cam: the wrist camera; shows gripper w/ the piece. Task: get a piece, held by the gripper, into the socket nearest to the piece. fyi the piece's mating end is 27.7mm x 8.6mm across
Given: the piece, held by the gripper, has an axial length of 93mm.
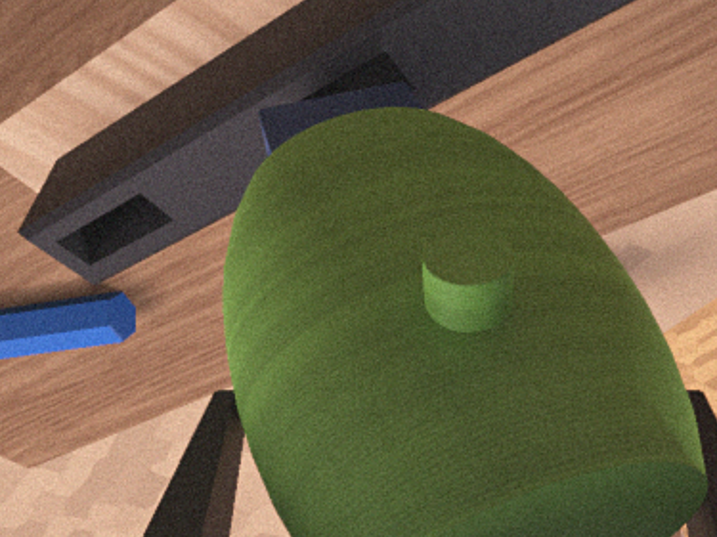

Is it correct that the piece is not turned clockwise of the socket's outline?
No
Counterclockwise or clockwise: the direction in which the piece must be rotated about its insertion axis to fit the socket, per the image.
counterclockwise
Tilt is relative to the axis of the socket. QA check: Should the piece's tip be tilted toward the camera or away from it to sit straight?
The tip should be tilted 10° toward the camera.
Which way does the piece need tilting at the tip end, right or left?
Right
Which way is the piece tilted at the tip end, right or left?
Left
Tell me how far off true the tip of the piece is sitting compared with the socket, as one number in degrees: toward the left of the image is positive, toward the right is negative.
18°
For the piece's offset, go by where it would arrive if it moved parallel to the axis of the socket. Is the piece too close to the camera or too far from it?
Too close
